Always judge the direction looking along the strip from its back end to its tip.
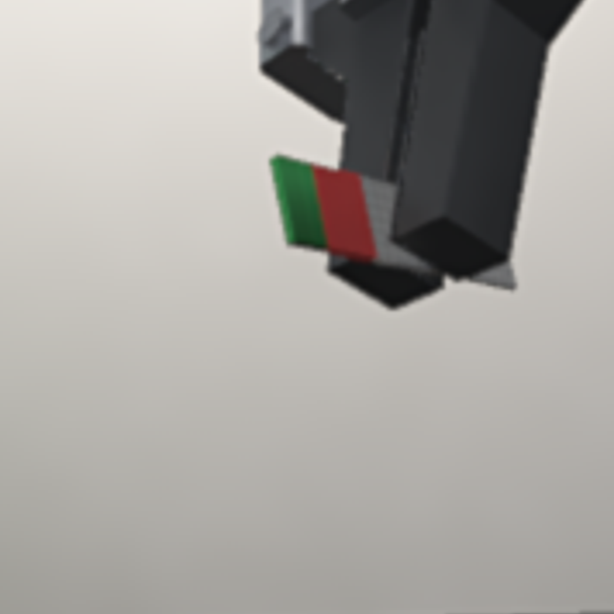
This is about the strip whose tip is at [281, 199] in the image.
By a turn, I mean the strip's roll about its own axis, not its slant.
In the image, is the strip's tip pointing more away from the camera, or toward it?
toward
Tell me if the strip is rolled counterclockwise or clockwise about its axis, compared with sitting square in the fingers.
clockwise
